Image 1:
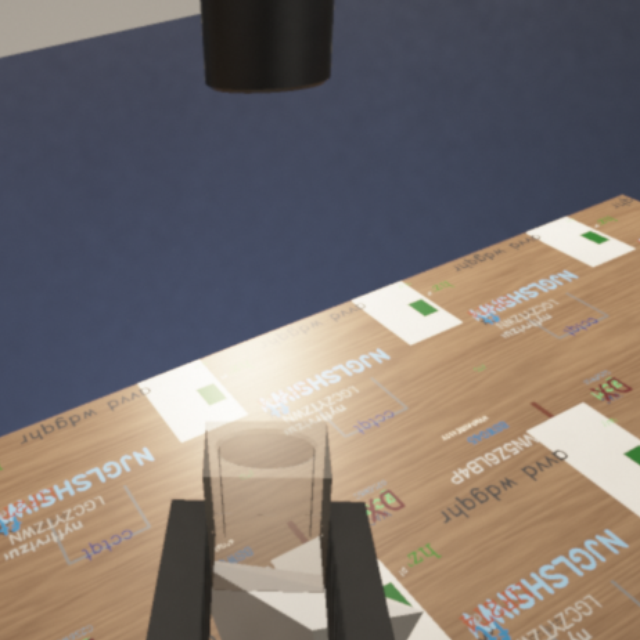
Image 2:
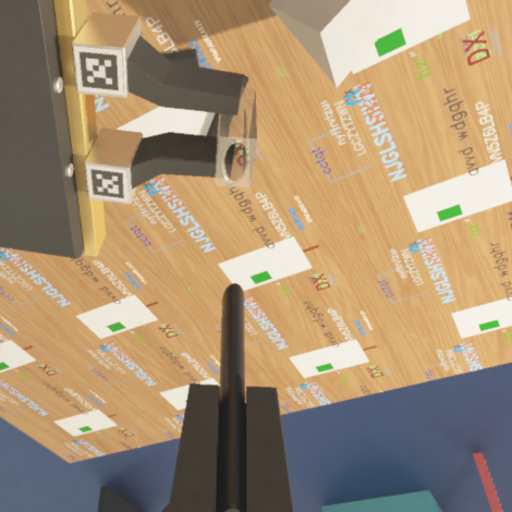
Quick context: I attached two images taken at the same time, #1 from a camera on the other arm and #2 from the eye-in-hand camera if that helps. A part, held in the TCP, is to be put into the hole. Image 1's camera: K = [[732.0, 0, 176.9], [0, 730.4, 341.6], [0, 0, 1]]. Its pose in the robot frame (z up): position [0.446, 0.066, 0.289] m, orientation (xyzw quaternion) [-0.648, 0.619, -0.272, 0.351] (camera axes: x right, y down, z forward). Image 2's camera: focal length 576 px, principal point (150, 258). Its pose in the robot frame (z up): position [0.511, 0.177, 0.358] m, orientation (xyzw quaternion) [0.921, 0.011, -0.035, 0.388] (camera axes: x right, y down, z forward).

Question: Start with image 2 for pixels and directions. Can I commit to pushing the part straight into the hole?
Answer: Yes. It's lined up and straight, so slide it straight in.

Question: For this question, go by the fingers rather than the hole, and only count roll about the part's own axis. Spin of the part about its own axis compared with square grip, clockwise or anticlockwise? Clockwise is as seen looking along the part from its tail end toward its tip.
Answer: clockwise

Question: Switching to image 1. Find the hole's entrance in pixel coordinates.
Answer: (266, 448)

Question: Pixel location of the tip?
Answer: (267, 85)

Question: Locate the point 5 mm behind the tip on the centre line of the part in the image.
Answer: (266, 36)

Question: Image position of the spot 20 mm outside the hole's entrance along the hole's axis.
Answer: (265, 349)

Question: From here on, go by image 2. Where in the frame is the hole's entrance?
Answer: (235, 163)

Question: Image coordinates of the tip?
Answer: (233, 298)

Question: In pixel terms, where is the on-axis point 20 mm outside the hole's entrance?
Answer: (234, 203)

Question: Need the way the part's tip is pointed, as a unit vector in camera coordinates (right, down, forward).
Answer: [0.11, -0.71, 0.69]

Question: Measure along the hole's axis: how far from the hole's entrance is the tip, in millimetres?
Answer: 56.5 mm

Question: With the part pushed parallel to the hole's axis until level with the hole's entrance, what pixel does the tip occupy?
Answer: (235, 164)

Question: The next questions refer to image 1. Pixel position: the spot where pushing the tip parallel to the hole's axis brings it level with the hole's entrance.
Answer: (269, 448)
